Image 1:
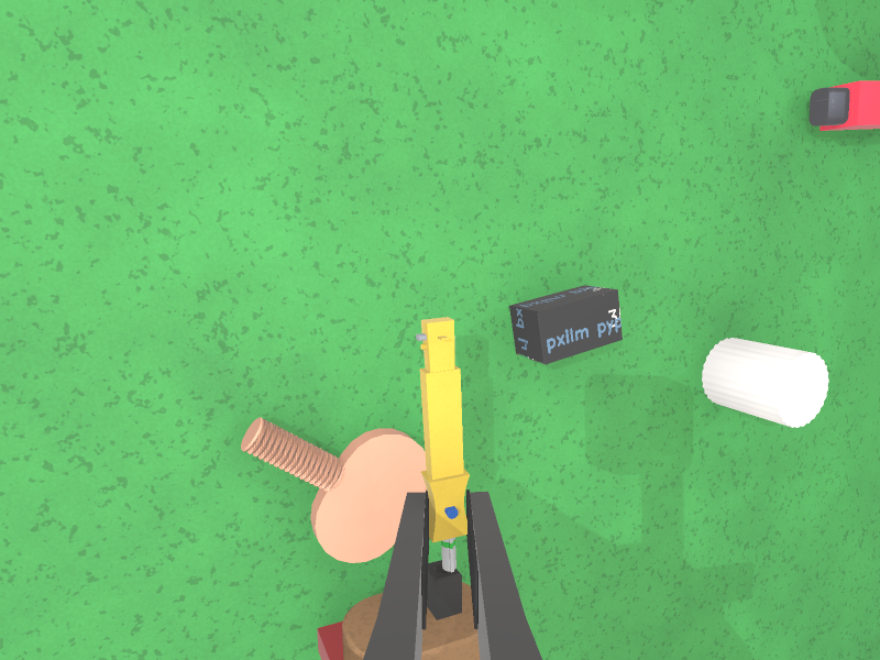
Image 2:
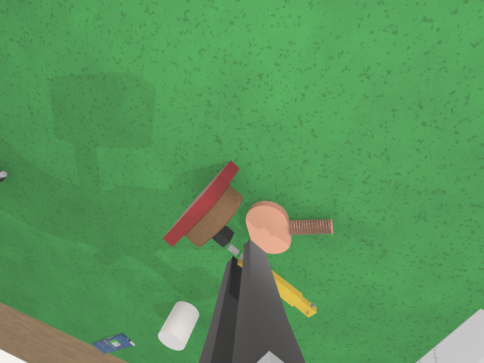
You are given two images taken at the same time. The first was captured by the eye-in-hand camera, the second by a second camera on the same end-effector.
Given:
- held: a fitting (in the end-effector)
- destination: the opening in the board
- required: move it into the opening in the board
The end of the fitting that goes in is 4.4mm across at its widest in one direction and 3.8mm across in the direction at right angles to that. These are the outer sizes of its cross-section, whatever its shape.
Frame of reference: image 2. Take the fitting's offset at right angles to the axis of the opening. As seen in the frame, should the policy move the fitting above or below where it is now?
Above

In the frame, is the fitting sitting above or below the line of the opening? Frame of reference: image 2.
Below

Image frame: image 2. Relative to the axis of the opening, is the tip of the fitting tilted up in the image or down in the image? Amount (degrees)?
down, 1°

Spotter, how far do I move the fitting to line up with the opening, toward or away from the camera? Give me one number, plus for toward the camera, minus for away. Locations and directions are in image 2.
-2 mm

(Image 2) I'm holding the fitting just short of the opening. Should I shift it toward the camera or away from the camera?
I should shift it away from the camera.

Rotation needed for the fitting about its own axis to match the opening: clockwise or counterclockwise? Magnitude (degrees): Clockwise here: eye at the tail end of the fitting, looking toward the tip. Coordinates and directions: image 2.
counterclockwise, 5°

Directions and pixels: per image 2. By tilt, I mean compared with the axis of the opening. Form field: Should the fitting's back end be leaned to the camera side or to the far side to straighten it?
The back end should be leaned 3° to the far side.

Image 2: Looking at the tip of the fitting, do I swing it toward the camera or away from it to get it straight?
Toward

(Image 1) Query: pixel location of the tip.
[449, 567]

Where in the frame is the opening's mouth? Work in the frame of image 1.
[442, 568]

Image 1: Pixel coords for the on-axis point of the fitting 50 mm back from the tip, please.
[441, 392]

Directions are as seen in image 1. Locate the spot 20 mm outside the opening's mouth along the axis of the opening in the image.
[441, 501]

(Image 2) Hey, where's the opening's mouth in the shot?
[229, 240]

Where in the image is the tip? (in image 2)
[229, 245]

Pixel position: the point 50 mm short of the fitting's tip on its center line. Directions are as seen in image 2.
[290, 294]

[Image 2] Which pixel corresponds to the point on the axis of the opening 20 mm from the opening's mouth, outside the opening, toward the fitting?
[252, 259]

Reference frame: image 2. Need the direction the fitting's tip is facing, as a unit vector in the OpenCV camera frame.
[-0.77, -0.63, -0.07]

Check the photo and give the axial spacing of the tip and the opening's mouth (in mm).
2 mm

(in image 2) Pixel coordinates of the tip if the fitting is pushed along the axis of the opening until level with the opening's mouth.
[226, 244]

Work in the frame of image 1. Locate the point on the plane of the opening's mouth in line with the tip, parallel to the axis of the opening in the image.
[449, 573]

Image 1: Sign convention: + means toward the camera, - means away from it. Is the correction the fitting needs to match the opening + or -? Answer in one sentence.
The correction is -.

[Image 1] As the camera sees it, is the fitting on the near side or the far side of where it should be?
the near side
